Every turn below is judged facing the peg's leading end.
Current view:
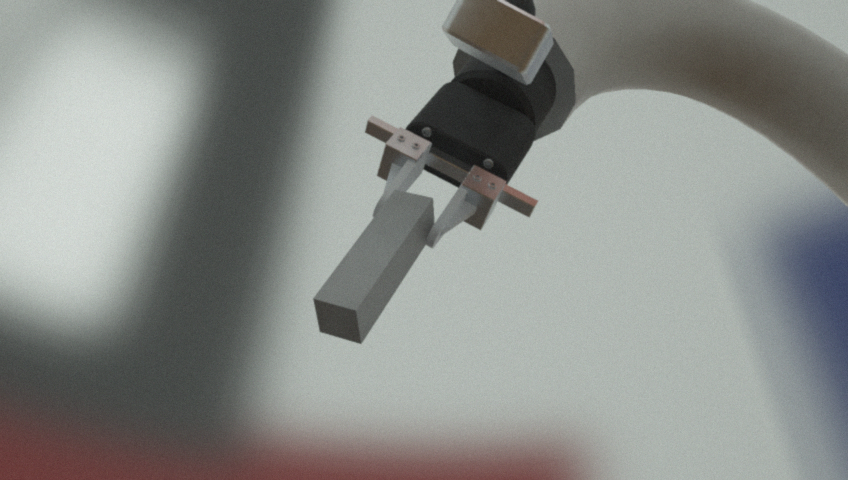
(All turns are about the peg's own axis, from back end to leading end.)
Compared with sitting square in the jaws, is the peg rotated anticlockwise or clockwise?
anticlockwise
